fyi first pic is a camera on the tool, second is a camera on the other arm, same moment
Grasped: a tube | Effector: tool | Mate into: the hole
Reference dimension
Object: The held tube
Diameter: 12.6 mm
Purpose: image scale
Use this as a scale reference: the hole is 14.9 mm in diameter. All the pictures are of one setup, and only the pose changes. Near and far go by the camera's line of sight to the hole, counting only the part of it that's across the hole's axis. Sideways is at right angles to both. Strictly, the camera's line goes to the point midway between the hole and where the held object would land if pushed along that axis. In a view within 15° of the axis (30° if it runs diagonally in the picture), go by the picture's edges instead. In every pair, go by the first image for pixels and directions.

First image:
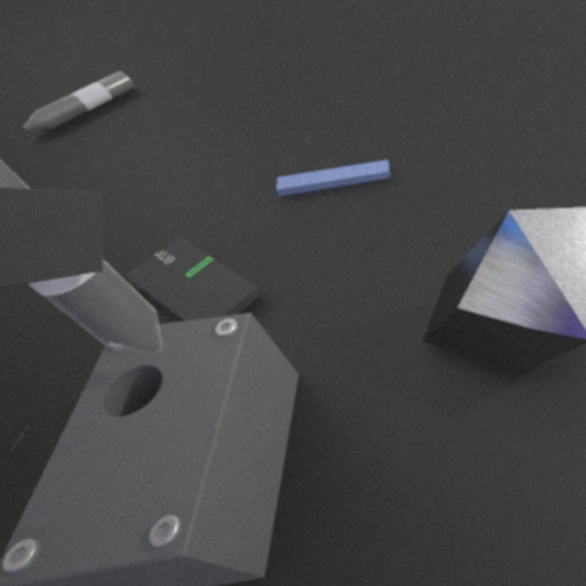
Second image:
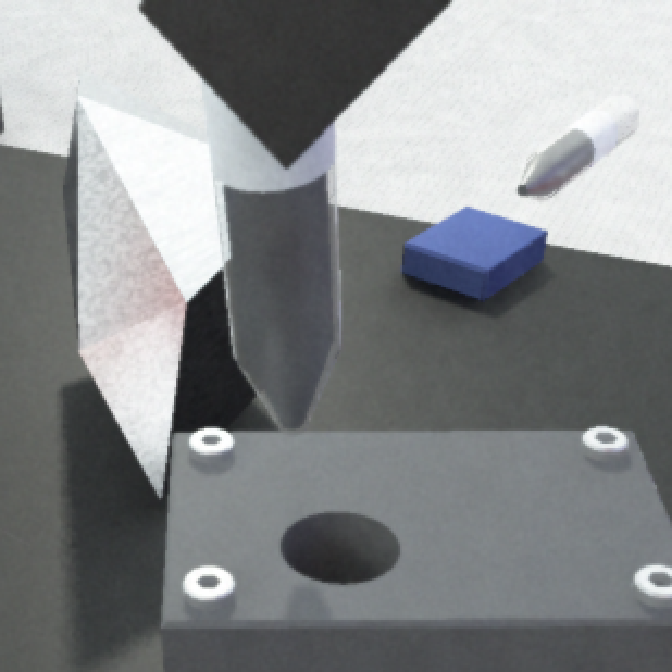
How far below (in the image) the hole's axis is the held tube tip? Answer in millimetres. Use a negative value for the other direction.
-10.5
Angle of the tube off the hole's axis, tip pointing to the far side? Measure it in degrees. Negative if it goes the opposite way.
-8
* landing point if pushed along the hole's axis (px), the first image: (176, 366)

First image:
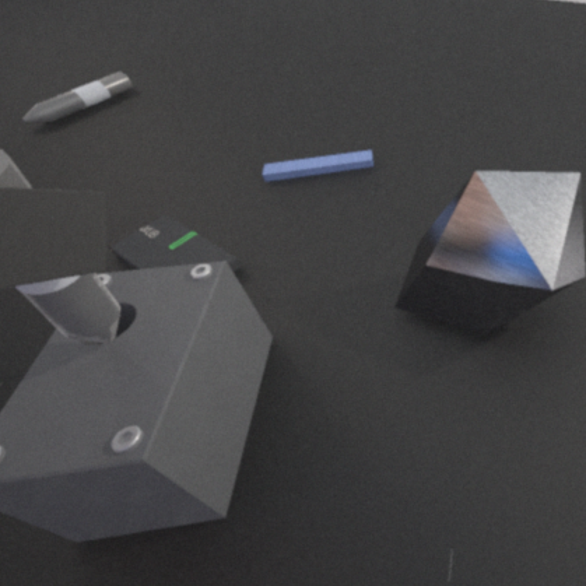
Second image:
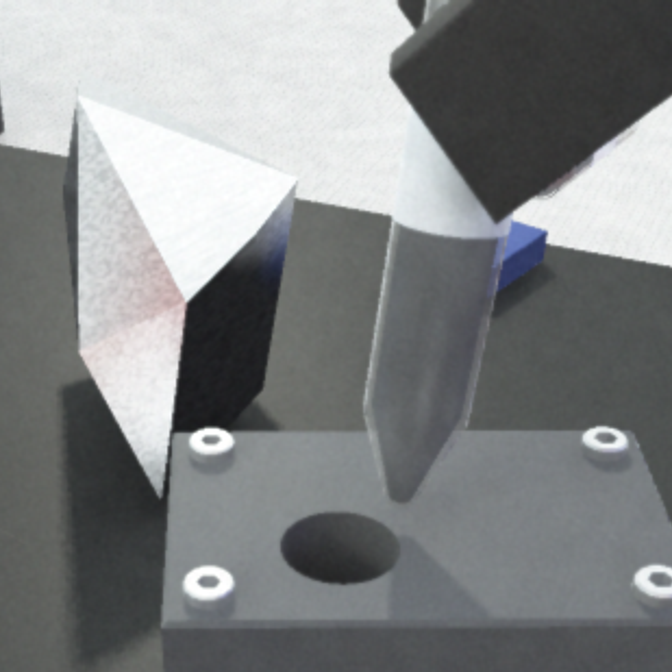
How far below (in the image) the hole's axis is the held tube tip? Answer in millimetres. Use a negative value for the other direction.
+2.3
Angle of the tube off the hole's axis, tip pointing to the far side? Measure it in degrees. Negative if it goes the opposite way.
+11
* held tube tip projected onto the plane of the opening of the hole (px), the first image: (113, 343)

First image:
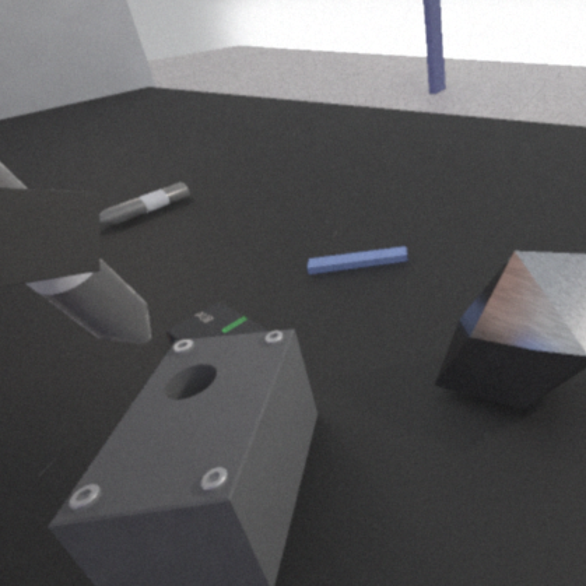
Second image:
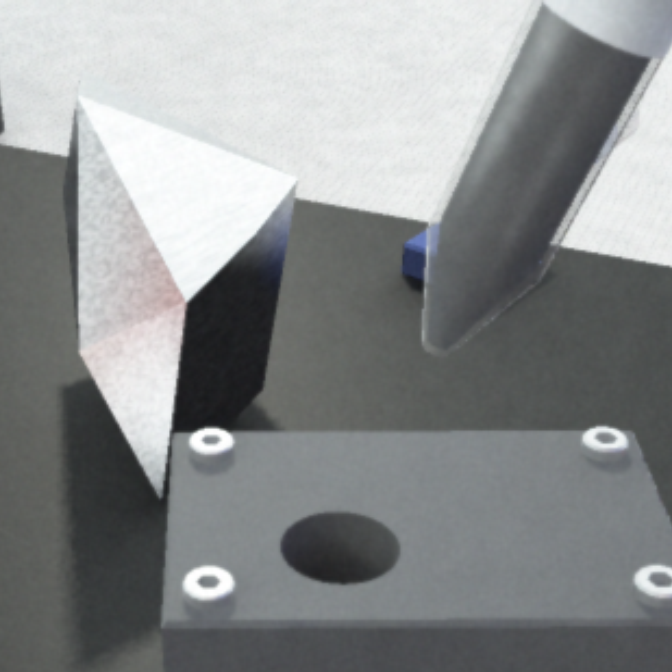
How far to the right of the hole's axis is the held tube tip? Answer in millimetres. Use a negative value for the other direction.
-5.9
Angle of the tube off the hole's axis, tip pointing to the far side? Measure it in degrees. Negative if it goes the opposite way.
+14
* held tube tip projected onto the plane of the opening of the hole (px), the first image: (175, 402)

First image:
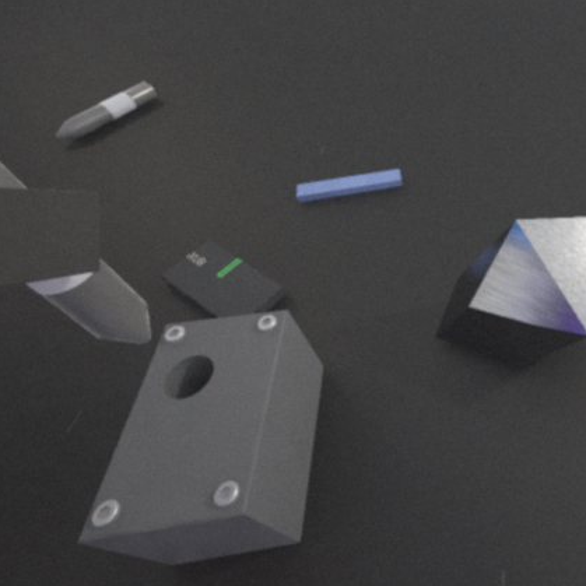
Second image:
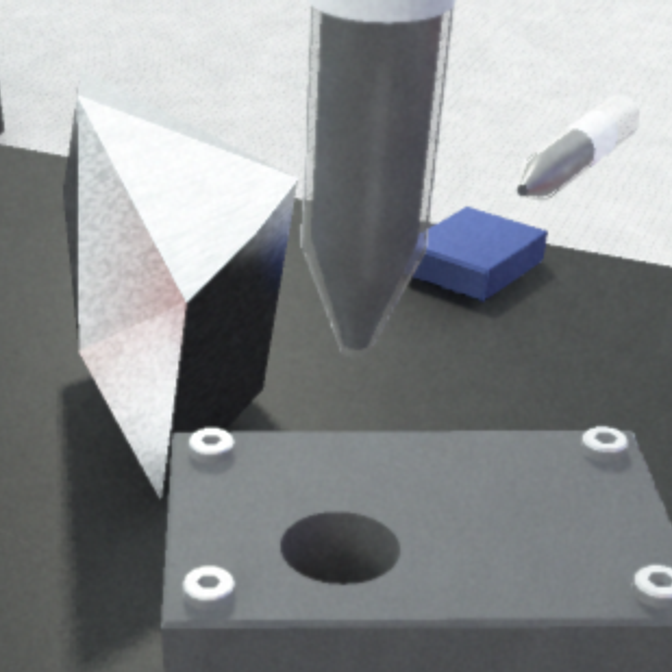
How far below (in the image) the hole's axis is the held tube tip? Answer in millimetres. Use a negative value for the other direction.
0.0
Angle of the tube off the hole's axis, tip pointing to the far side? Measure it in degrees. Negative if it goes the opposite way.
0
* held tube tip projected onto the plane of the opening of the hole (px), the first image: (189, 376)

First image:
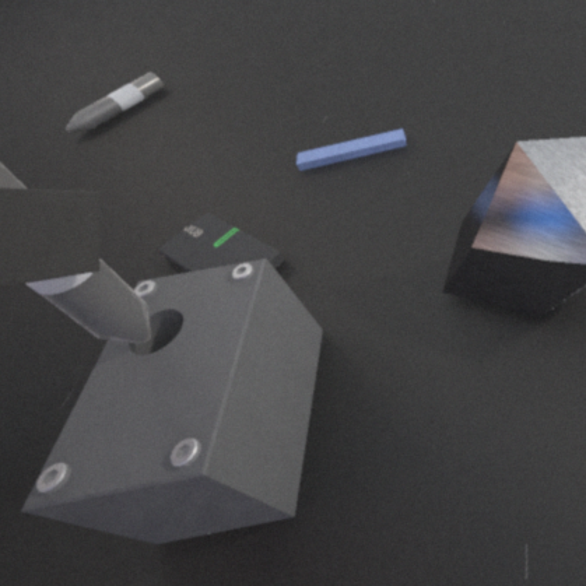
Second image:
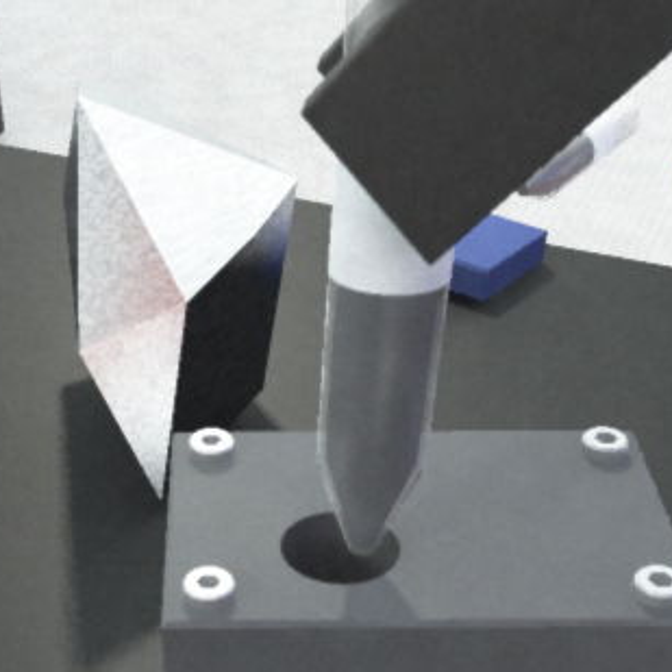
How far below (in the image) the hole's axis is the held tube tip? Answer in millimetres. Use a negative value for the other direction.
+3.1
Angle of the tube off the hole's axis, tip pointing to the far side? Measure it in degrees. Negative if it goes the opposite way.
+6
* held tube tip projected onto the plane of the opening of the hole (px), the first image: (146, 340)
